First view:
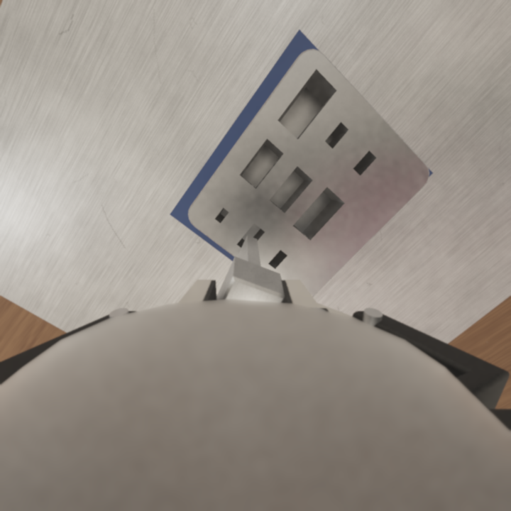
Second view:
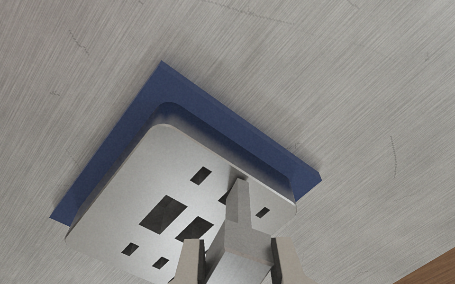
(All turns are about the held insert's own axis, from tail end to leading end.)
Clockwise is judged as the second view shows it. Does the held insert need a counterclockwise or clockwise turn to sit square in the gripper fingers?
counterclockwise
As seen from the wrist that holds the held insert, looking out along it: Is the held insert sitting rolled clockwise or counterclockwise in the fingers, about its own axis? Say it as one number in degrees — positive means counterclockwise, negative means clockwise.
-24
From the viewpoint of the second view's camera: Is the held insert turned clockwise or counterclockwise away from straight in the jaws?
clockwise
